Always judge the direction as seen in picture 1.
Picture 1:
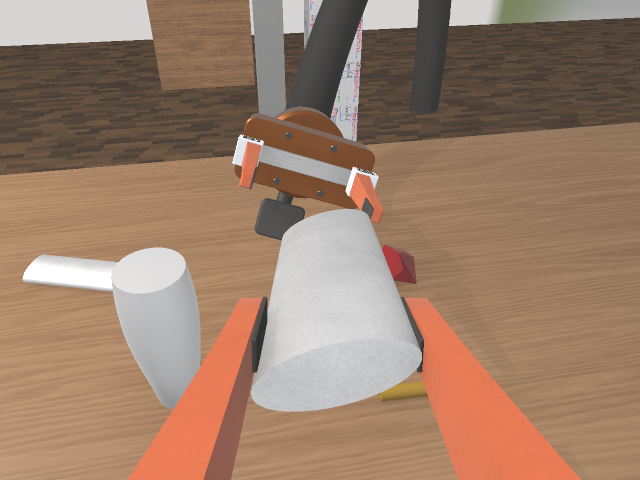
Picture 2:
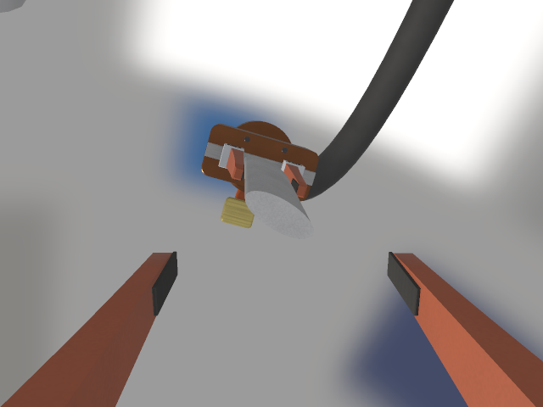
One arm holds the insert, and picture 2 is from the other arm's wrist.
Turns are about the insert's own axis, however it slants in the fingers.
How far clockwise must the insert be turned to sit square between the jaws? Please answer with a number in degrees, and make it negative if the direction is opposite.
17
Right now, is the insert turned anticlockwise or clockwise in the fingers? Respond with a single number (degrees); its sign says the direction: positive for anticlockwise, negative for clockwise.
17
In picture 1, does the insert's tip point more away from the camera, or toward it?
away
